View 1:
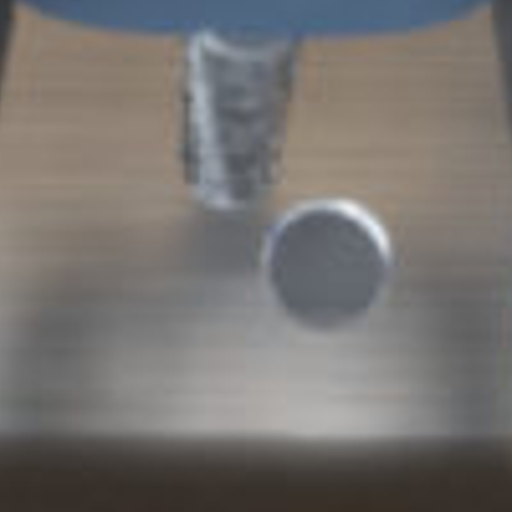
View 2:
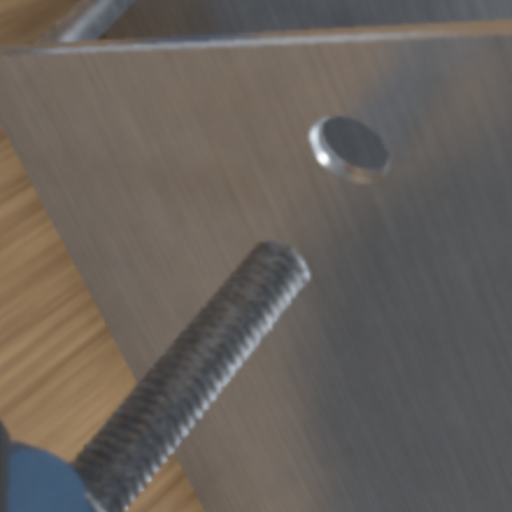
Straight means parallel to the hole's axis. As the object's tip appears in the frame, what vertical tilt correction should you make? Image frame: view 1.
Tip tilted up

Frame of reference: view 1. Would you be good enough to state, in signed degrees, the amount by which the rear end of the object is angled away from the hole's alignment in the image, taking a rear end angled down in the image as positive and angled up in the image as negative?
-2.3°

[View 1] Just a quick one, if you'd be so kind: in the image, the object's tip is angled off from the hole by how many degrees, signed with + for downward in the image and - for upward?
+2.3°

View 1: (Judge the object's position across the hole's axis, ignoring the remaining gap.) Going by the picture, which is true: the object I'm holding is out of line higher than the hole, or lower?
higher

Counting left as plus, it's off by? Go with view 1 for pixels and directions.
5.9 mm

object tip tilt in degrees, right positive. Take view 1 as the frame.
-2.0

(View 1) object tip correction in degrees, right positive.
2.0
